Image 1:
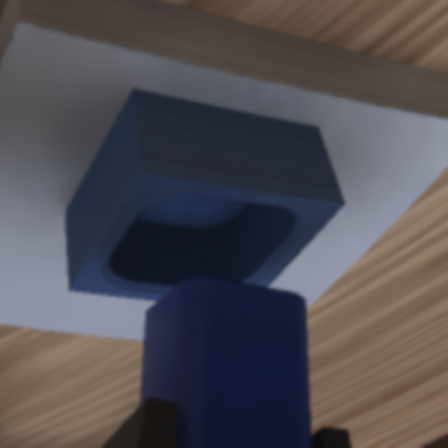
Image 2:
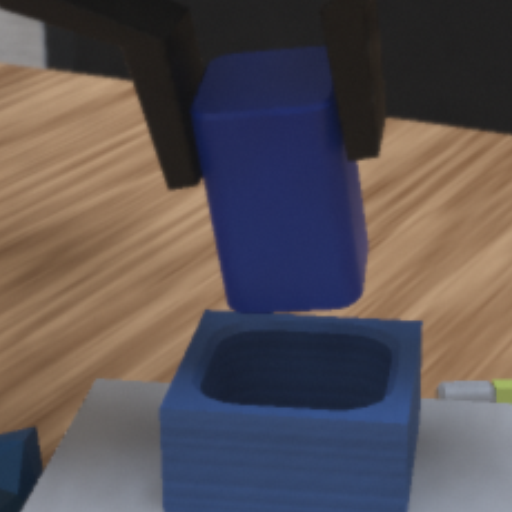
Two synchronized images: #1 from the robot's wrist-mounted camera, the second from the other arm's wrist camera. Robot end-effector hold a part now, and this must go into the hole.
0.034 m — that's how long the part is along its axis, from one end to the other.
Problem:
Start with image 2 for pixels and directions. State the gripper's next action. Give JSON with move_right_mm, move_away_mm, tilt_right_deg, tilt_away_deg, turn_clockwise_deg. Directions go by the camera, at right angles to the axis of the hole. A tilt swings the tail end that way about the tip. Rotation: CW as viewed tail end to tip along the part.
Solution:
{"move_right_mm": -0.2, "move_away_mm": -4.0, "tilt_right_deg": 8, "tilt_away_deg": 10, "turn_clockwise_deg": 1}
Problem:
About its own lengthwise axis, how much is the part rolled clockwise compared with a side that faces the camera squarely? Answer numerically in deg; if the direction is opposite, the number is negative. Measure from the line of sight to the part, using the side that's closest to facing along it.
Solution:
+11
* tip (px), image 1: x=224, y=304
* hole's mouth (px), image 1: x=202, y=252
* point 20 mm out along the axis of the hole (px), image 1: x=222, y=356
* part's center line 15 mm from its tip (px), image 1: x=222, y=395
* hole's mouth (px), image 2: x=298, y=362
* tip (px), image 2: x=299, y=276
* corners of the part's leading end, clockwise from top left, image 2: x=245, y=247, x=366, y=239, x=357, y=308, x=229, y=315
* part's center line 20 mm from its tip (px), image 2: x=281, y=162
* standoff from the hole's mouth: 12.6 mm
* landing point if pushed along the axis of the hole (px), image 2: x=299, y=351
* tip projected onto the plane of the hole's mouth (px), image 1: x=211, y=239
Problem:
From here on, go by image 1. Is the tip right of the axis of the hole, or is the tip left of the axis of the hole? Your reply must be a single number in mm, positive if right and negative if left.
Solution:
+1.8
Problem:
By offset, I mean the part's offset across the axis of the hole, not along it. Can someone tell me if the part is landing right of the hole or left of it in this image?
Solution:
It's landing right of it.
